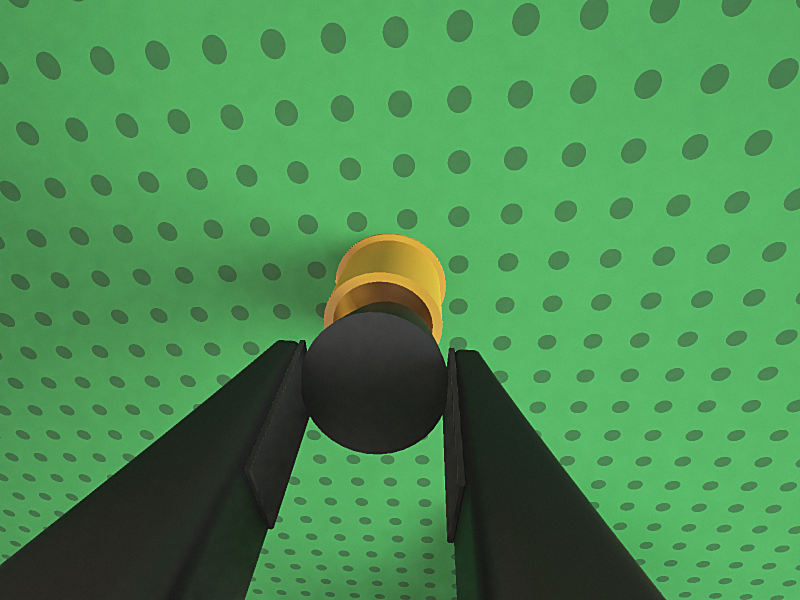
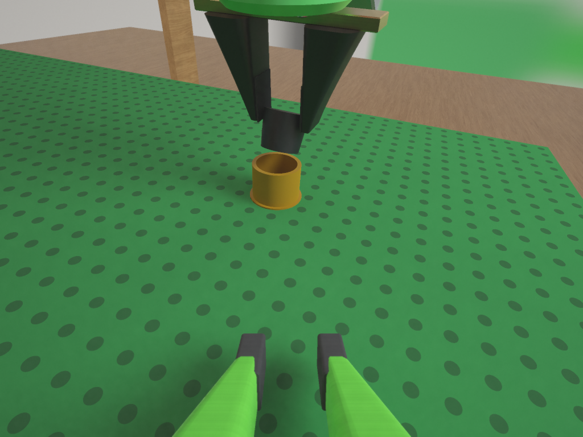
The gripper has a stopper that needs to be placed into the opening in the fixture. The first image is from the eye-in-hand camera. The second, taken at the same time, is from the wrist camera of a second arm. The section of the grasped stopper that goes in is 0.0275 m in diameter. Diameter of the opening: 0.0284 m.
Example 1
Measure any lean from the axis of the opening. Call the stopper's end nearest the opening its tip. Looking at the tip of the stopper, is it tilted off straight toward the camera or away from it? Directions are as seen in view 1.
Away
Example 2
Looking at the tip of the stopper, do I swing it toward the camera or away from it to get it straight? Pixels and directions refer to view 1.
Toward
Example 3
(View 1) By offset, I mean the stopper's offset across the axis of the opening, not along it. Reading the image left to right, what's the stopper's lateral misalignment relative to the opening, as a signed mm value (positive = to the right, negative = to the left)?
+2 mm
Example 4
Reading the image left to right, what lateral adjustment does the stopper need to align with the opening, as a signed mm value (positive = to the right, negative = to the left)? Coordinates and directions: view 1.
-2 mm
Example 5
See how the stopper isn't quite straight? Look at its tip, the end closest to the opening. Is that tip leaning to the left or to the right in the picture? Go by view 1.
Right
